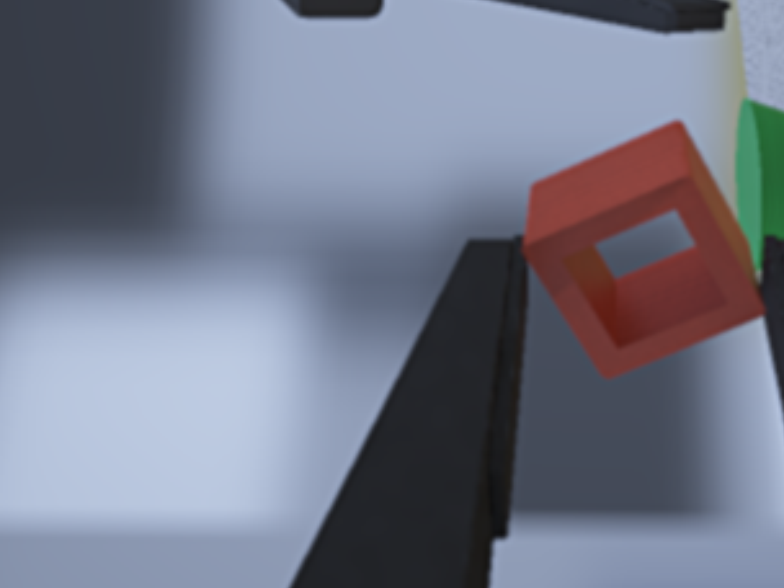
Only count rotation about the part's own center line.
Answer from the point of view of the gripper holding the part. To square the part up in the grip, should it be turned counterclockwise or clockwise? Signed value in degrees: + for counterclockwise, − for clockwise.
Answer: -27.1

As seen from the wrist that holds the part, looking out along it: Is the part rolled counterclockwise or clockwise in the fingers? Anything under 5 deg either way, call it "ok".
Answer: counterclockwise

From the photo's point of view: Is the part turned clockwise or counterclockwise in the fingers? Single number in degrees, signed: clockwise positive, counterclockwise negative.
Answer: -27.1

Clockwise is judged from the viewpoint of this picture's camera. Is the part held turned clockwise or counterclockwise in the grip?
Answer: counterclockwise
